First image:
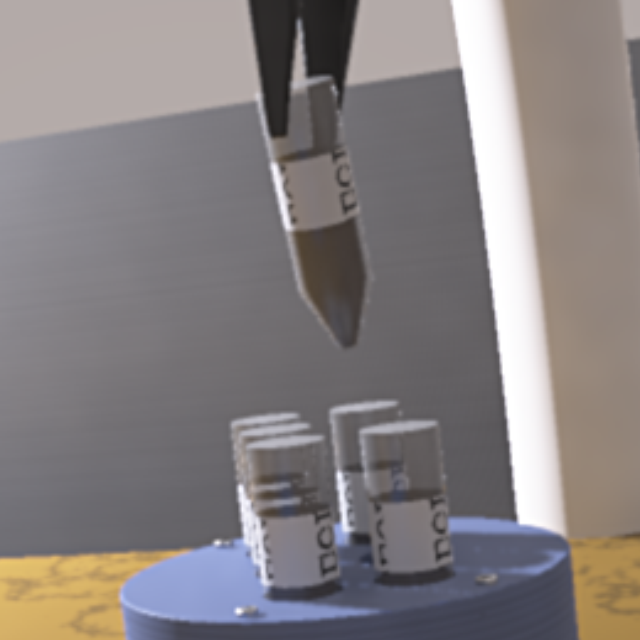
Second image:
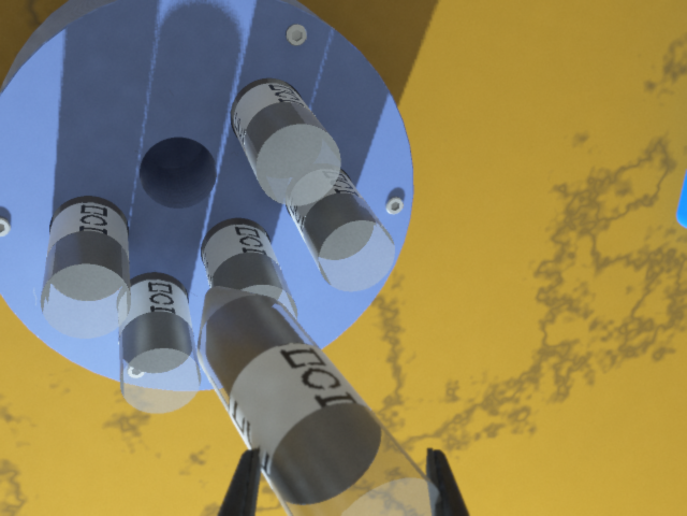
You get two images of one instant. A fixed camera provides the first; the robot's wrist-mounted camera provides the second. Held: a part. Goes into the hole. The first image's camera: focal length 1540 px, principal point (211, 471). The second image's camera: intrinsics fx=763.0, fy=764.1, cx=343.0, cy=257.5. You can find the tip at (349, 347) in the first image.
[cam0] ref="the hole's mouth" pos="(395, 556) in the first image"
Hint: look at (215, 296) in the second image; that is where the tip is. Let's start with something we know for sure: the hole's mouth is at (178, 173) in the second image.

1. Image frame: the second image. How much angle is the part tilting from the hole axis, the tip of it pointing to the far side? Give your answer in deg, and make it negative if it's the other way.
-3
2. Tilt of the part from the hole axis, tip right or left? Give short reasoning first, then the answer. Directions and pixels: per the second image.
Tip at (215, 296)
50 mm back along its center line: (297, 412)
If it were straight, that would be at (246, 421)
The difference has a component of 51.9 px right
At about 5.02 px/mm, that's 51.9 / 5.02 = 10.3 mm
Its back end leans asin(10.3 / 50) = 12° that way, so its tip points left
So: left
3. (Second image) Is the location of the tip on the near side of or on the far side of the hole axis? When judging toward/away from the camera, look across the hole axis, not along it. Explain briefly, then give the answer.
The second image: tip at (215, 296), hole at (178, 173)
The first image: tip at (349, 347), hole at (395, 556)
Let g be the gap along the axis, d the offset away from the second image's camera, and s the offset to the right in the second image
s ≈ 2.2 mm
In the second image it looks 32.0 mm out along the axis: 0.36 g + 0.93 d - 0.01 s = 32.0
In the first image it looks 68.5 mm out along the axis: 0.98 g + 0.05 d - 0.2 s = 68.5
Solving: g = 70.0 mm, d = 7.3 mm
So: far side
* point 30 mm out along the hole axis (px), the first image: (385, 466)
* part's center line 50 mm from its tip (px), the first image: (317, 196)
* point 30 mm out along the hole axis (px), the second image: (186, 210)
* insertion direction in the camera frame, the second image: [-0.26, -0.45, 0.85]
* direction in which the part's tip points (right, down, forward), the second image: [-0.46, -0.43, 0.77]
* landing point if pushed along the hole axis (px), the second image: (190, 192)
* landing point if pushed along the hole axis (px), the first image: (372, 558)
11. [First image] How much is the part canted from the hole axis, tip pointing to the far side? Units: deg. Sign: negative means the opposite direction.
11
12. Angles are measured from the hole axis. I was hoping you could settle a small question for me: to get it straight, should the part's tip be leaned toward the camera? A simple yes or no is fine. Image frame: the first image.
Yes
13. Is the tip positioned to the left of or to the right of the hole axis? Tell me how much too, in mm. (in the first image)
left, 7.5 mm
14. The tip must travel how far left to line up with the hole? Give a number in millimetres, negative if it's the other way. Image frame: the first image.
-7.5
